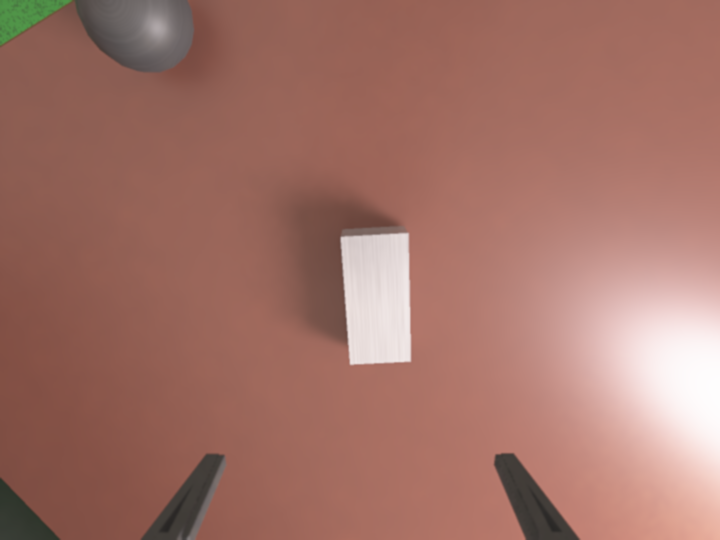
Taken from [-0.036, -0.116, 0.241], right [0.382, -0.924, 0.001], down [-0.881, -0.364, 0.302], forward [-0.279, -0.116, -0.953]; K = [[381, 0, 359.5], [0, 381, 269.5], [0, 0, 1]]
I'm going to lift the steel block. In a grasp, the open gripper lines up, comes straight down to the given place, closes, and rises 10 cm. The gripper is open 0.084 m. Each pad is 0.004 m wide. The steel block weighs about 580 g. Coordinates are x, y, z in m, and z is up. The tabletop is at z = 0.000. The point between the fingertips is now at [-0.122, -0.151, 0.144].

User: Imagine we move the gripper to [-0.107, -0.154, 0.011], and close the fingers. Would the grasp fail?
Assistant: No

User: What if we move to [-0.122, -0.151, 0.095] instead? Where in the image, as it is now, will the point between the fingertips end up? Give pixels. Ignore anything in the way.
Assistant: [359, 371]

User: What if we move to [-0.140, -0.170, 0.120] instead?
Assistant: [386, 460]
